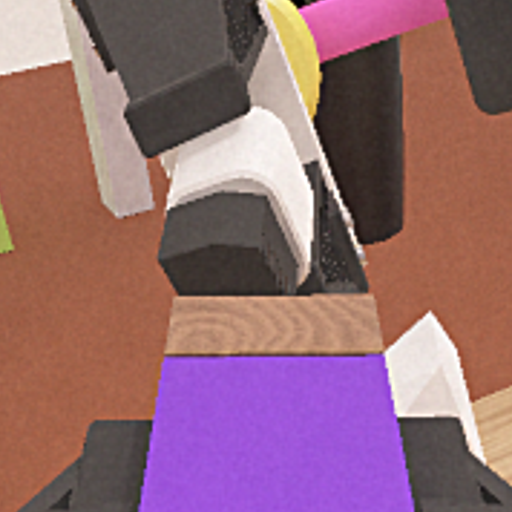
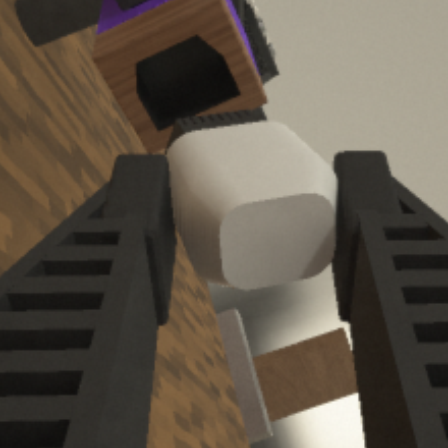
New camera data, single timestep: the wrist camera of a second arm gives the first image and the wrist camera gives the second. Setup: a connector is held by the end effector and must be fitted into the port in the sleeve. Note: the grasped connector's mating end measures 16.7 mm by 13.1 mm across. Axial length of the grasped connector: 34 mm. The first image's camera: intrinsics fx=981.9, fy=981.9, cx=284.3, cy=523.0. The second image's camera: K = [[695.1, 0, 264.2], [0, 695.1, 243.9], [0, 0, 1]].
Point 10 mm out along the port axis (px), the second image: (185, 104)
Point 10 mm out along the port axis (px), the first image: (274, 351)
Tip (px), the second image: (215, 152)
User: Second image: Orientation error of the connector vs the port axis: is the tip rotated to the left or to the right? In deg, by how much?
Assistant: Left, 10°
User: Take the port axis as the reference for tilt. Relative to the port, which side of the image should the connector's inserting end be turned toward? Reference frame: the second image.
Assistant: Right
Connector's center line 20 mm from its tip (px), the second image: (248, 199)
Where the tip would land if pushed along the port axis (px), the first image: (226, 377)
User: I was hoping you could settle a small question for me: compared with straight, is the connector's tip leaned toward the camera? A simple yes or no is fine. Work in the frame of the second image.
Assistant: No
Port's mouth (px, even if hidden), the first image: (274, 394)
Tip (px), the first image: (231, 297)
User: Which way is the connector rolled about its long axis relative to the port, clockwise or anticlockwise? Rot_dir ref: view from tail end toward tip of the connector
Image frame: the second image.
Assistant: Clockwise
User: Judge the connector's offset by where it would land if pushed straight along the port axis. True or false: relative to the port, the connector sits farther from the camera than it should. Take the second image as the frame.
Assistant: True
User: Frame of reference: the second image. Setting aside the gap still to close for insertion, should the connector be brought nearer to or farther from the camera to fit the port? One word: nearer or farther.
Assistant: nearer
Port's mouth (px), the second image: (183, 82)
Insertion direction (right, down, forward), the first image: [0.01, 0.63, -0.77]
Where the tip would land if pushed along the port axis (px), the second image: (208, 102)
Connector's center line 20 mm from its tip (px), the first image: (243, 208)
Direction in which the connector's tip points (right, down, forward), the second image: [-0.28, -0.43, 0.86]
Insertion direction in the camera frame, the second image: [-0.13, -0.57, 0.81]
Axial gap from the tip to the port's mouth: 20.0 mm
